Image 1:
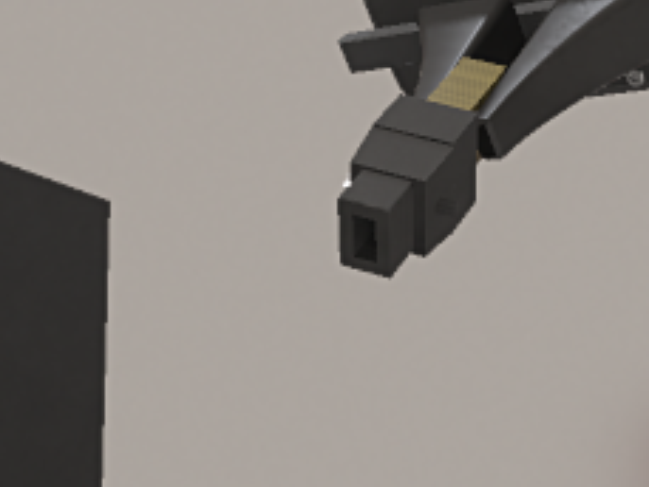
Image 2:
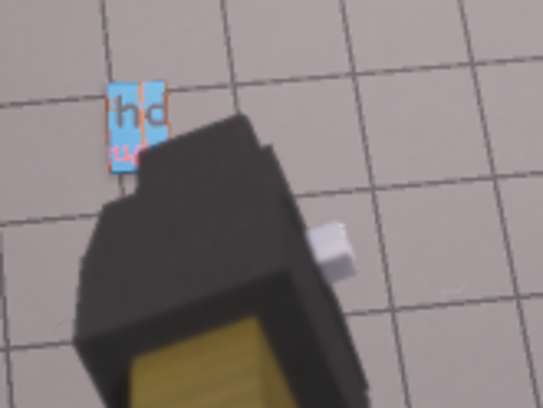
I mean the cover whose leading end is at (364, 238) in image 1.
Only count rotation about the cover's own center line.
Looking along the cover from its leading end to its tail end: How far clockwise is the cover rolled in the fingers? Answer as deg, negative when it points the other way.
22
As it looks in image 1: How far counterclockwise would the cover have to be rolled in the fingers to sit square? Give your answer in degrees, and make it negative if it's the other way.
22
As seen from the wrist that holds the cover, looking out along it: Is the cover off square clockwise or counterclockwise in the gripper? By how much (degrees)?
counterclockwise, 22°
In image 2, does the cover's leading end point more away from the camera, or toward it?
away
